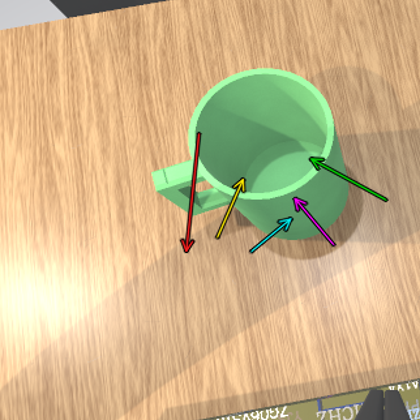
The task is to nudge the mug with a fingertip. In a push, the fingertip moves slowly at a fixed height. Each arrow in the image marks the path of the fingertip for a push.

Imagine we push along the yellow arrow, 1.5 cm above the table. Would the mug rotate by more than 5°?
Yes.
